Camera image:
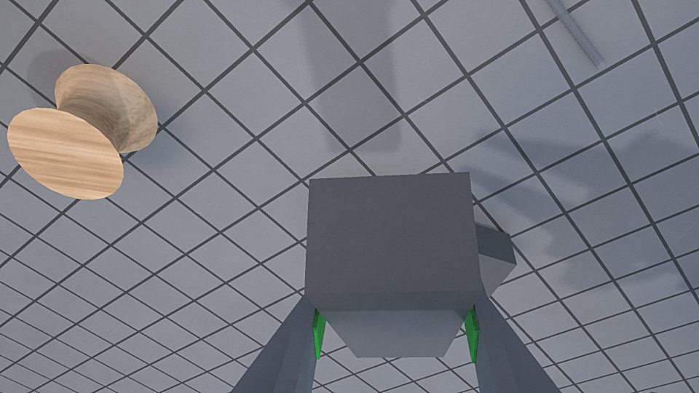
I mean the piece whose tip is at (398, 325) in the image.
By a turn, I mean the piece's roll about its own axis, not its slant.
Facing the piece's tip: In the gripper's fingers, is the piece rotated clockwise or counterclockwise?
Clockwise
